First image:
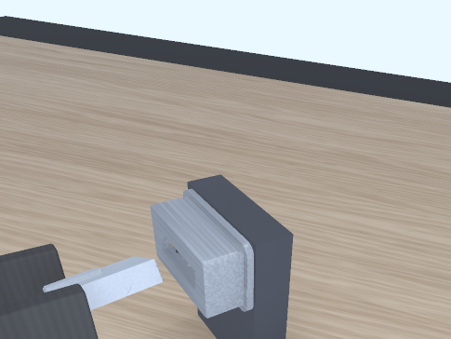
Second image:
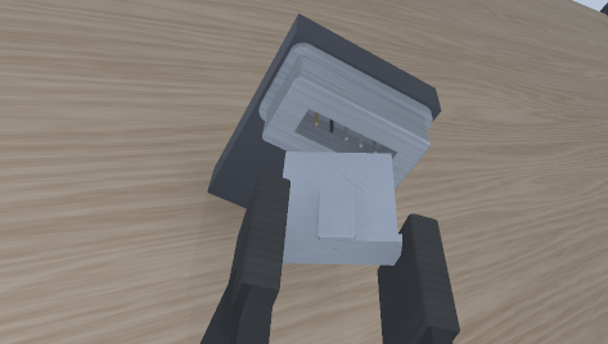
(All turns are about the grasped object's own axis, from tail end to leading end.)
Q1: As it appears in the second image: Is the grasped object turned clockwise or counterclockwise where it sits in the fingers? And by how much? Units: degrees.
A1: counterclockwise, 19°
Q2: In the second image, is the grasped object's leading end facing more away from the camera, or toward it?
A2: away
